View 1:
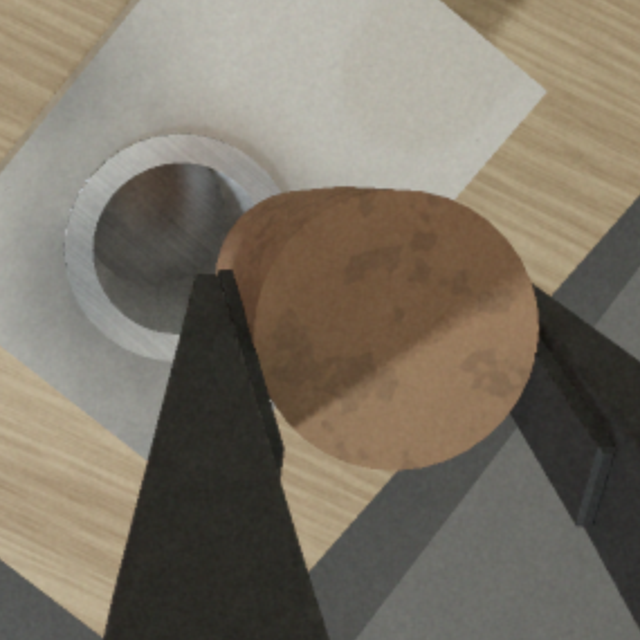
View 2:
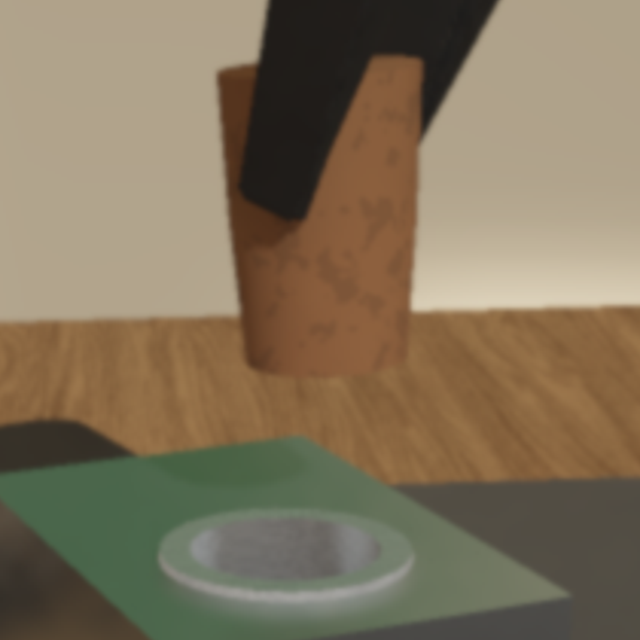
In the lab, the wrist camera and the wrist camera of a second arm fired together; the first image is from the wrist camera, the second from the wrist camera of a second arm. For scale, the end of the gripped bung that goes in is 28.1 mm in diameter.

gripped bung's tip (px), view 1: x=302, y=275
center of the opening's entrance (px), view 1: x=179, y=249
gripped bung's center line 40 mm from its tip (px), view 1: x=387, y=325
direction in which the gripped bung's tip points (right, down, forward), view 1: [0.00, -0.08, 1.00]
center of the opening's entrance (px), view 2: x=285, y=547
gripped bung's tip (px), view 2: x=326, y=358
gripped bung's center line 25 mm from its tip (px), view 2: x=321, y=193
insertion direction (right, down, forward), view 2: [0.02, 0.93, 0.37]
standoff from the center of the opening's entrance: 26 mm
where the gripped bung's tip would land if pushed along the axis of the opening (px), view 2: x=323, y=520
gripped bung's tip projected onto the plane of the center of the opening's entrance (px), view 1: x=266, y=247
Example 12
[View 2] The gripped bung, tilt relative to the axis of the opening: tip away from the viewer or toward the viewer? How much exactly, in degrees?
toward, 1 degree
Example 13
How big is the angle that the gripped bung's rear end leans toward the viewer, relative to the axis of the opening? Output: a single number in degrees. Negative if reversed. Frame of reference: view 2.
-1
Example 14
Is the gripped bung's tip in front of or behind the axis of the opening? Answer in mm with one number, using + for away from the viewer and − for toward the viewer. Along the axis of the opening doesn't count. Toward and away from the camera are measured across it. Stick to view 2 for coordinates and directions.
13
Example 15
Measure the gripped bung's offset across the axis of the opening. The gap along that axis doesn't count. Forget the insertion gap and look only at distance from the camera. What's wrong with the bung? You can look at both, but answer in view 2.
Too far from the camera.
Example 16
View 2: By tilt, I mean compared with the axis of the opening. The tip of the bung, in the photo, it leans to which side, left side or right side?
right
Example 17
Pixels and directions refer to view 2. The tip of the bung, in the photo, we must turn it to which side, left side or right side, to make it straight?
left
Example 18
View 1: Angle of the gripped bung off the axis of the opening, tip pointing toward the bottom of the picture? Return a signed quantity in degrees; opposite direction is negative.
3
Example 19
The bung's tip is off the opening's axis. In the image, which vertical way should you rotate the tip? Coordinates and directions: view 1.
Up
